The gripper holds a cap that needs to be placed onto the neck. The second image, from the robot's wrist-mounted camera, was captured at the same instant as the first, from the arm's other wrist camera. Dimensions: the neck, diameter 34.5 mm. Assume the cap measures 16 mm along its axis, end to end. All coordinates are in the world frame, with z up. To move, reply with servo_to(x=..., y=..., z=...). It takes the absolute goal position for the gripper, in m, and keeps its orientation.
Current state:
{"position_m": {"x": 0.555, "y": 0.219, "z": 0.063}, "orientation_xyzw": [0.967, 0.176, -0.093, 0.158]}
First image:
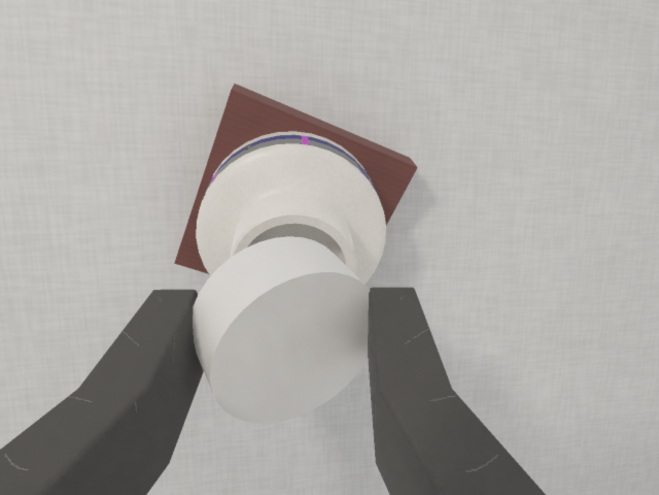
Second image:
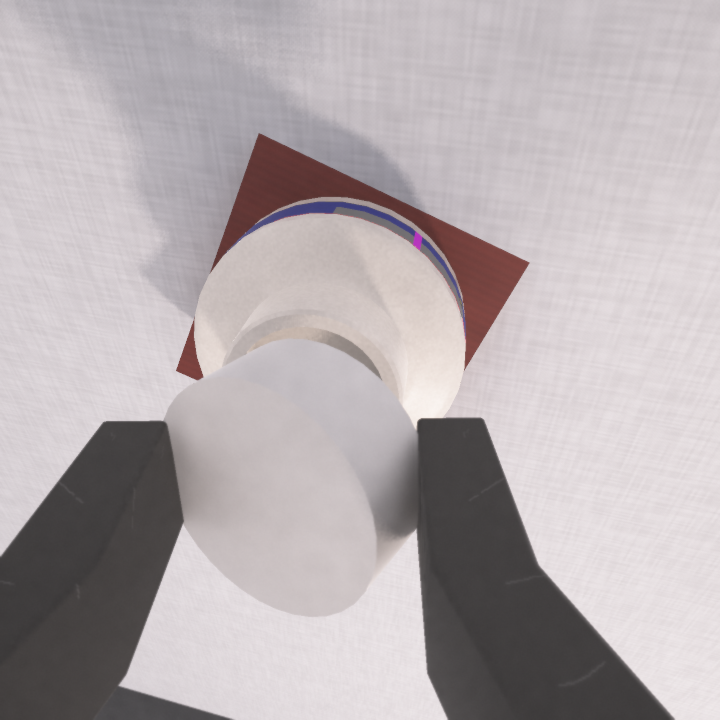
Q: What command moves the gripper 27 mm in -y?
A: servo_to(x=0.555, y=0.192, z=0.063)
